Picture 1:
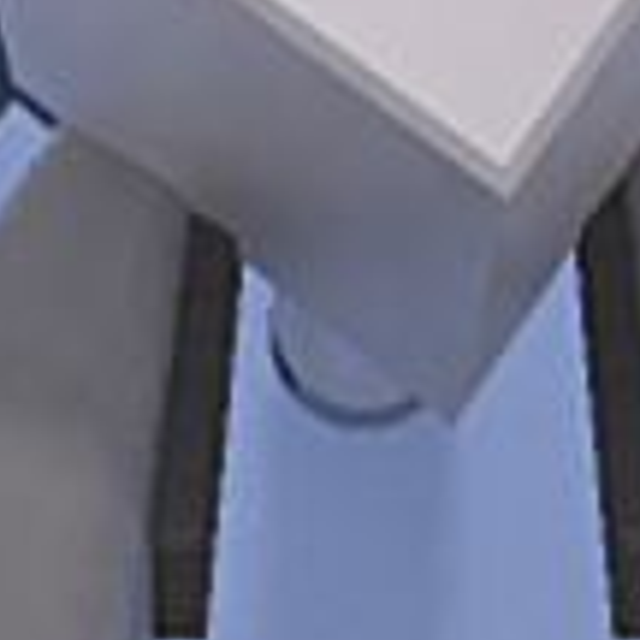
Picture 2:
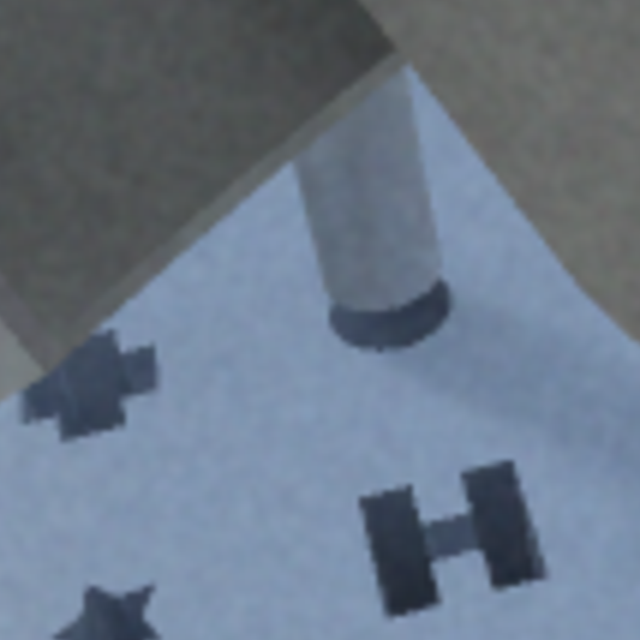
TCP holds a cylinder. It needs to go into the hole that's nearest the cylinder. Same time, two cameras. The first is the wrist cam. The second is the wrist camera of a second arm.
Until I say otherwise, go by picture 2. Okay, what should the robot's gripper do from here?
It's lined up and straight, so guide it straight in.
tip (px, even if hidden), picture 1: (365, 311)
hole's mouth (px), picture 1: (363, 329)
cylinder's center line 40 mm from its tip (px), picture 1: (390, 41)
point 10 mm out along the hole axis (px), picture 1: (368, 277)
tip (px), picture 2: (382, 274)
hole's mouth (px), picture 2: (390, 307)
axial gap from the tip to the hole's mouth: 3.5 mm
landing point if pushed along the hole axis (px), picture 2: (390, 307)
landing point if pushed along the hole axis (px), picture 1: (363, 329)
